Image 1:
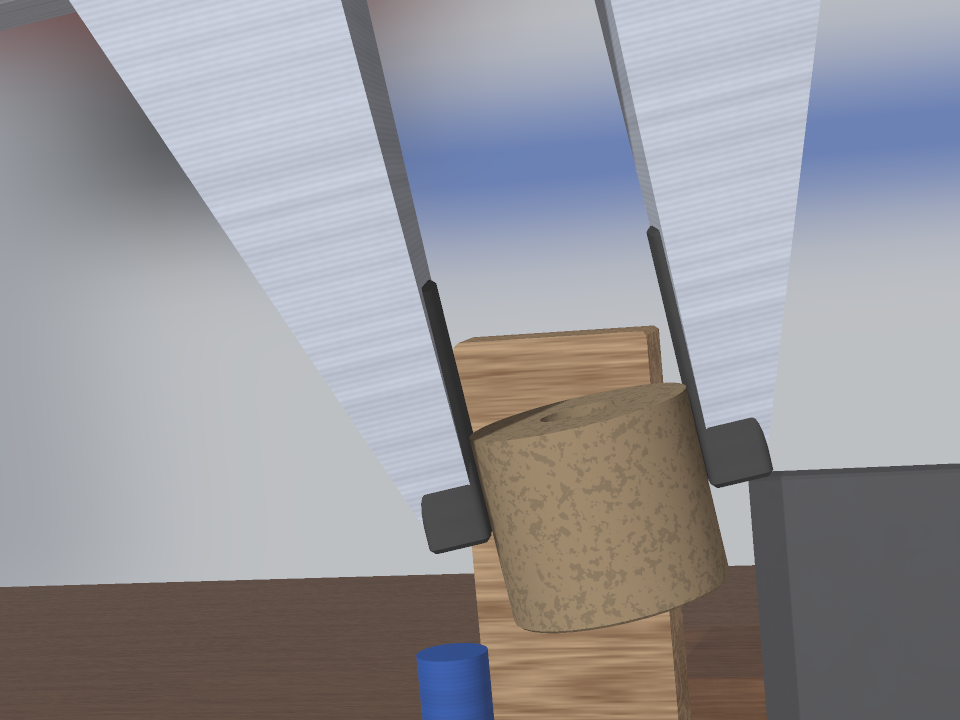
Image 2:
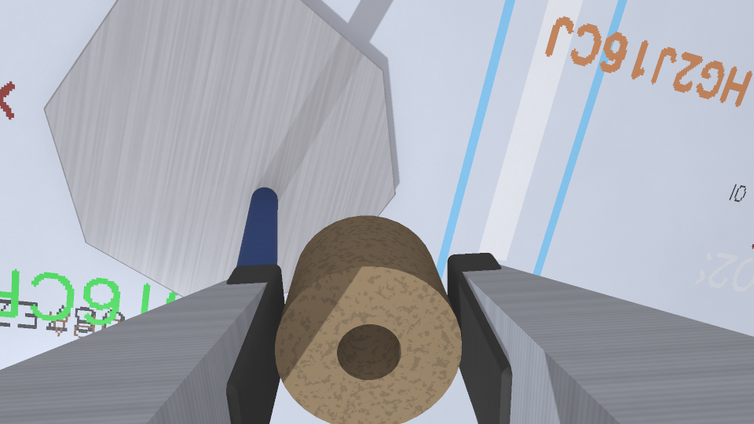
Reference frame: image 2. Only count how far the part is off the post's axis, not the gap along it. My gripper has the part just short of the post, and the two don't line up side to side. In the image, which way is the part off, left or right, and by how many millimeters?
Right, 18.2 mm
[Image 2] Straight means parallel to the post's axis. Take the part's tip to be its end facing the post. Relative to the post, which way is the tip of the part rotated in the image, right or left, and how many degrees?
Right, 9 degrees
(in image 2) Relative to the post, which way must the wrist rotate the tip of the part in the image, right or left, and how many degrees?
Left, 9 degrees
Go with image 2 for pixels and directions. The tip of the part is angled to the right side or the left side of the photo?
It is angled to the right side.
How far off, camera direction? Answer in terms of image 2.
1.0 mm too close to the camera.
